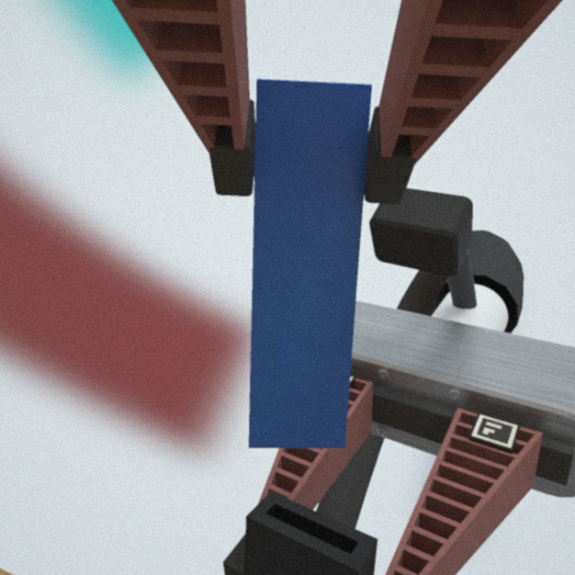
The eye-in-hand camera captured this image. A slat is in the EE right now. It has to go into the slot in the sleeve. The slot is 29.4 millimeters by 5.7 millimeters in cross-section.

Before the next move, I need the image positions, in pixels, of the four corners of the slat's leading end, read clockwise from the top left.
[248, 441], [342, 441], [344, 448], [248, 448]
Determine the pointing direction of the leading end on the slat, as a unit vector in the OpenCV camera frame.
[-0.04, 0.97, 0.25]
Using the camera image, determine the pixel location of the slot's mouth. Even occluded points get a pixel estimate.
[310, 527]
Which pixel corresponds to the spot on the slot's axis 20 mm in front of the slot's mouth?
[314, 469]
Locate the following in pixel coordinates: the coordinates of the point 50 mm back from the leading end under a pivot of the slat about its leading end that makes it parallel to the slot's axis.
[306, 277]
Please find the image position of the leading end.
[296, 444]
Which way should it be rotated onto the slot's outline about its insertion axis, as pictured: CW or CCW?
CW
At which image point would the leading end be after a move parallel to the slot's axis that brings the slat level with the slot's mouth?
[291, 528]
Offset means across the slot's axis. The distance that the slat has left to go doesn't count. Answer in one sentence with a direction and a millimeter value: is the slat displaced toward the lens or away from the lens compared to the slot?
It is displaced 1.1 mm toward the lens.
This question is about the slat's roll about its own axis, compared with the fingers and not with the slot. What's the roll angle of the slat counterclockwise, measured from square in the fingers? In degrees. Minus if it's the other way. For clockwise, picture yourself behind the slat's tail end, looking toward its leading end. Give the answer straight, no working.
4
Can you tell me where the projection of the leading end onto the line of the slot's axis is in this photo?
[316, 444]
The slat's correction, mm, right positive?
5.7 mm
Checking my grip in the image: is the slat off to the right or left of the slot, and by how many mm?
Left, 5.7 mm
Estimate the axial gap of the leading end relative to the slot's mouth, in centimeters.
2.86 cm
